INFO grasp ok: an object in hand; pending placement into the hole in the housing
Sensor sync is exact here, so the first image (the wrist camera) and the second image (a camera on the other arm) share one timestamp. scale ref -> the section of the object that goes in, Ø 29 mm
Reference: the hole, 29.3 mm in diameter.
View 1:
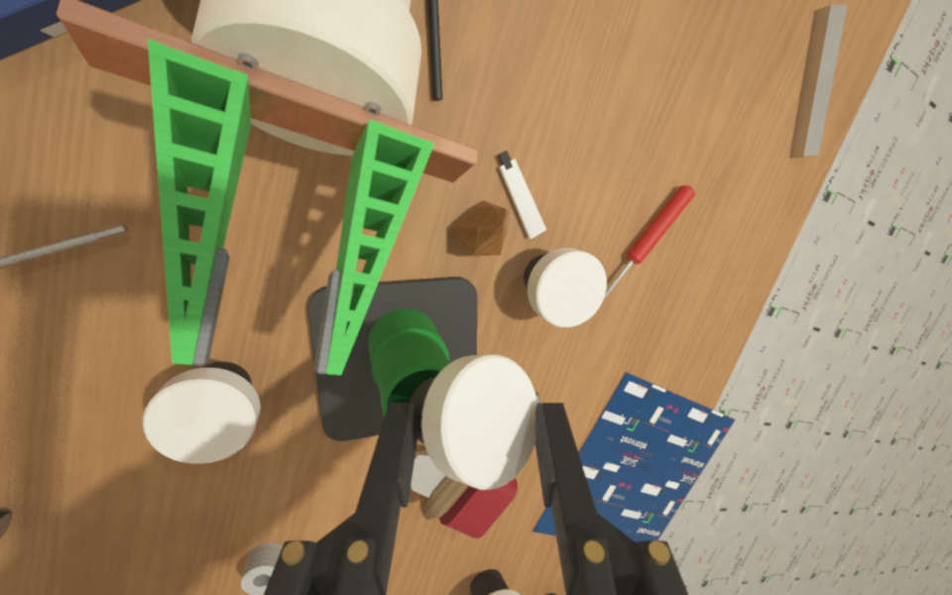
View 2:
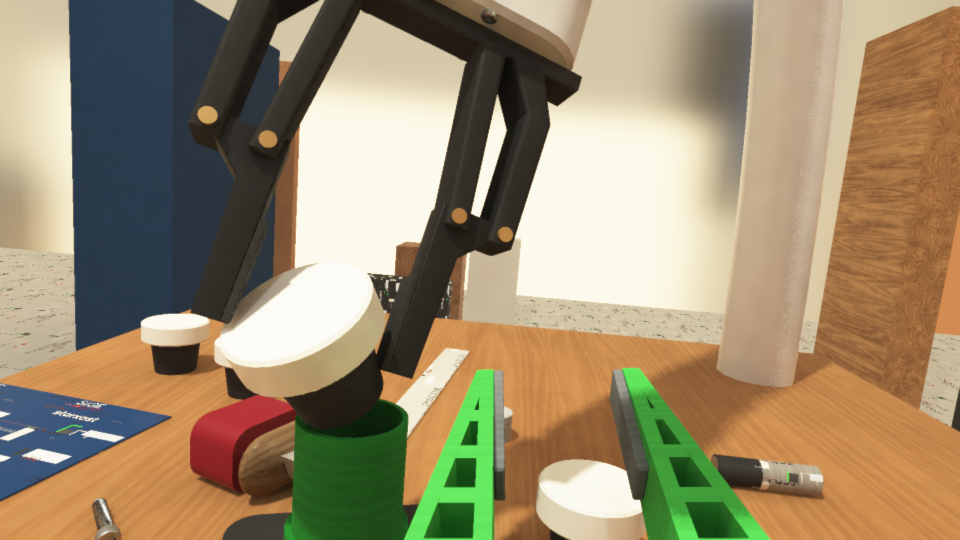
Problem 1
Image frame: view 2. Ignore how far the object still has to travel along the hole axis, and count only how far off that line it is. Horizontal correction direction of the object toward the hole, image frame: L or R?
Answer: R

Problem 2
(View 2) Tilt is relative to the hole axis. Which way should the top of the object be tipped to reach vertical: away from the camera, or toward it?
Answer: away

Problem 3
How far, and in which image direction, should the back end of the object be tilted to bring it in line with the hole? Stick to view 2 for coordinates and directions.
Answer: 22° to the right

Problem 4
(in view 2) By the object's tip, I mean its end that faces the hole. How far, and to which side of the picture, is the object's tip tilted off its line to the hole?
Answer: 22° to the right

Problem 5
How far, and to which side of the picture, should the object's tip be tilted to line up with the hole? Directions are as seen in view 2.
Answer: 22° to the left
